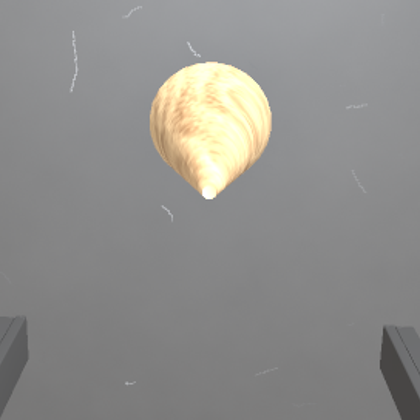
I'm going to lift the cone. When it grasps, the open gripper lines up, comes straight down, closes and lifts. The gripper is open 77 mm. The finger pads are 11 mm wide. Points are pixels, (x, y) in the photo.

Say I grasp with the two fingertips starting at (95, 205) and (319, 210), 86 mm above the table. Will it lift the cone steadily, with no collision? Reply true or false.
false
